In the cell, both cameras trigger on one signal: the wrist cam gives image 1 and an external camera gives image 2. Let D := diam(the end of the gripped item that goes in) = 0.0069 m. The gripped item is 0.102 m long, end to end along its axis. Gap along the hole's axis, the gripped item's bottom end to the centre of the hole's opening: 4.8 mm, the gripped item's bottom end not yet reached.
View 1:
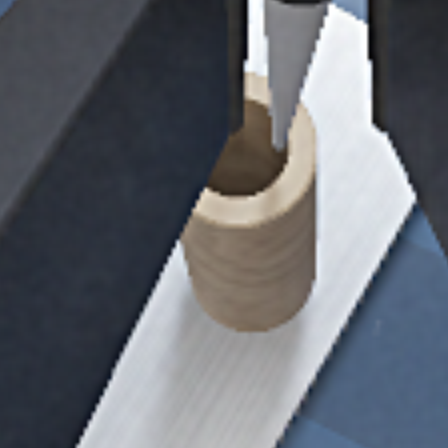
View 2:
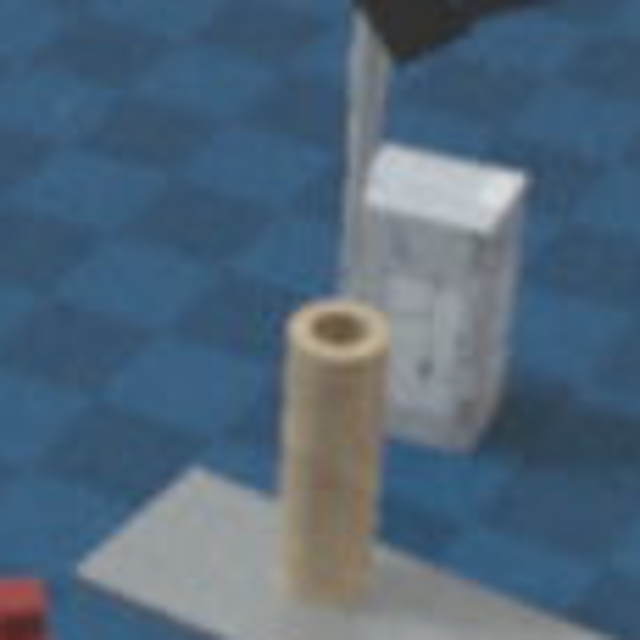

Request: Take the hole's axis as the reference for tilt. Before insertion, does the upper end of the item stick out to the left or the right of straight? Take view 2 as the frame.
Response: right
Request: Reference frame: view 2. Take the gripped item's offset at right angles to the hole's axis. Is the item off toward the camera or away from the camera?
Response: away from the camera
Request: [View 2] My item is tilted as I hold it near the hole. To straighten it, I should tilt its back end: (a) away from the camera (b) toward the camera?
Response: b
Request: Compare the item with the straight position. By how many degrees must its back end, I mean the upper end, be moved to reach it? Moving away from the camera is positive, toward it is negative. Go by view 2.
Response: -3°
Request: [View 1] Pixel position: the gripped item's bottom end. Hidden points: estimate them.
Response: (279, 143)
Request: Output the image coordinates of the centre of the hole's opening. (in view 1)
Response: (238, 147)
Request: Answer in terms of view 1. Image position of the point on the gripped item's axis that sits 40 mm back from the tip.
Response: (294, 19)
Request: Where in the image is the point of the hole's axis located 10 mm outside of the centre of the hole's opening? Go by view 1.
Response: (235, 118)
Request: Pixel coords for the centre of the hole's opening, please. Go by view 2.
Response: (340, 328)
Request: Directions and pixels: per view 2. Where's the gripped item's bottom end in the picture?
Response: (348, 292)
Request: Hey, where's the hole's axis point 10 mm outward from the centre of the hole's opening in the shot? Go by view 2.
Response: (343, 281)
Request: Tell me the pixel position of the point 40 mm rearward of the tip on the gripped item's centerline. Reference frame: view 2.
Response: (368, 88)
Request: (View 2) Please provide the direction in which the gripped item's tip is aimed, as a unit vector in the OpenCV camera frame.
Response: [-0.04, 0.75, 0.66]
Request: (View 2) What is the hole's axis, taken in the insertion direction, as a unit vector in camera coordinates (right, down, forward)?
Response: [-0.01, 0.72, 0.69]
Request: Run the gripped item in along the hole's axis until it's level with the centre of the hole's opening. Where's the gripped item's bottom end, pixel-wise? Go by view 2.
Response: (346, 314)
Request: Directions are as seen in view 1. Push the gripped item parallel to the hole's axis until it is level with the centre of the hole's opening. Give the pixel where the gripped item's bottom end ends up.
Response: (279, 156)
